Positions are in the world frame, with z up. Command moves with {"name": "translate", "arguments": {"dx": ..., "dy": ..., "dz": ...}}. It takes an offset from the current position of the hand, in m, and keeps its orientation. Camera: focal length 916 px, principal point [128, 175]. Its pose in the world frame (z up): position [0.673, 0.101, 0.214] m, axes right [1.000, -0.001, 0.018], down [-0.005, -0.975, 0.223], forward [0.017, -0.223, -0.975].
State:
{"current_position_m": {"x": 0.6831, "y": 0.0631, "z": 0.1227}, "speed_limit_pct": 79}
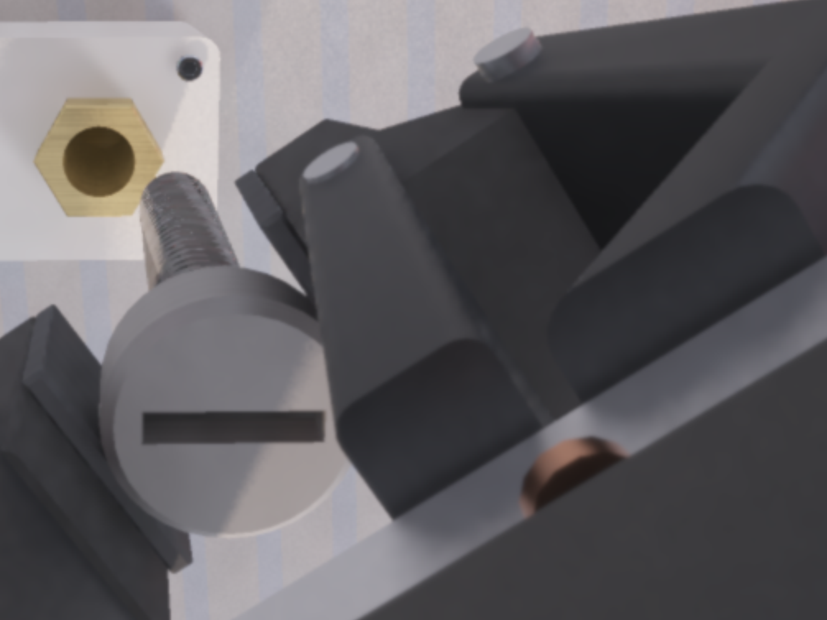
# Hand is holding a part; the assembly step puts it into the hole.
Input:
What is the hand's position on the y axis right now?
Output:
0.0631
